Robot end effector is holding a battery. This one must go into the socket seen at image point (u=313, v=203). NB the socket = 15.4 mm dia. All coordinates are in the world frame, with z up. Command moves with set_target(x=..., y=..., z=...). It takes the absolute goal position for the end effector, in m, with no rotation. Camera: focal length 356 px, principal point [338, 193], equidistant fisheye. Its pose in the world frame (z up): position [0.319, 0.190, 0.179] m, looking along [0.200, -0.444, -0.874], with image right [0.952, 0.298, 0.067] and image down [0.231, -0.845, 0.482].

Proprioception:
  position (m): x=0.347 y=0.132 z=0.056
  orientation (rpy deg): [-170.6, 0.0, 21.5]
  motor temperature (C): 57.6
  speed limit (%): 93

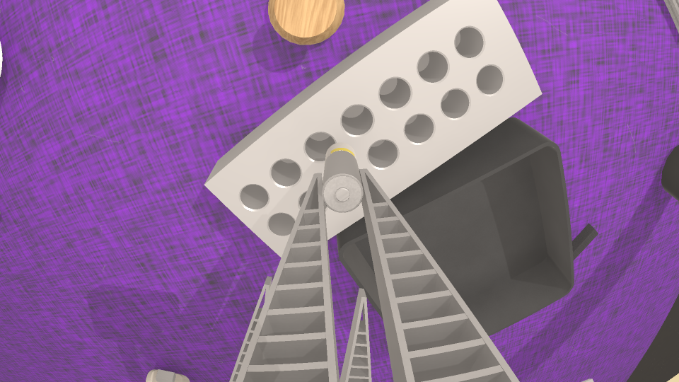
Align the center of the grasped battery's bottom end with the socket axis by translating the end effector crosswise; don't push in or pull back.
set_target(x=0.343, y=0.099, z=0.056)
